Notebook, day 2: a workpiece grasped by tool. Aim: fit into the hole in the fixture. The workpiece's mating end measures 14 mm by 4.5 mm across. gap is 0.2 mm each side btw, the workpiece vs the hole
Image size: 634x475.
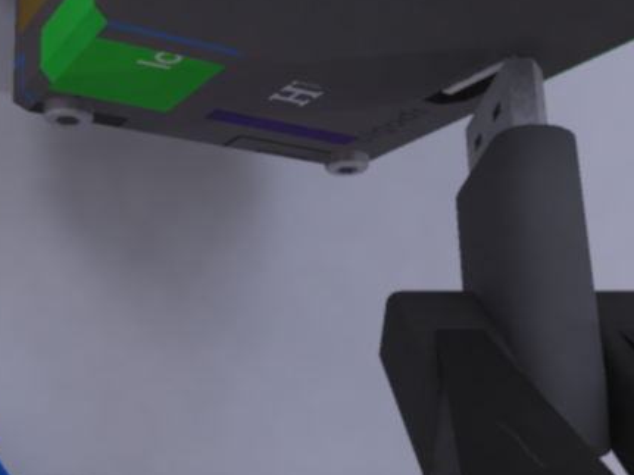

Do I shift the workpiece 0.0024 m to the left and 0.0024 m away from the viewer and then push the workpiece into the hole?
No. Tilt the workpiece's tail end 2° to the left and 10° away from the viewer, pivoting on its tip. Roll it 26° clockwise, as seen from its tail end. Then make that move, and guide it straight in.
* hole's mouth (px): (481, 82)
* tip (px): (504, 94)
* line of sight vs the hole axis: 68°
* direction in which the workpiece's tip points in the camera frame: [0.03, -0.95, 0.31]
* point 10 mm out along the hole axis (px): (484, 166)
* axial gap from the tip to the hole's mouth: 0.0027 m
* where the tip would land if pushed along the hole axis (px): (503, 71)
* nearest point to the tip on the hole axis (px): (482, 104)
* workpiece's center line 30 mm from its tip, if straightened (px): (516, 363)
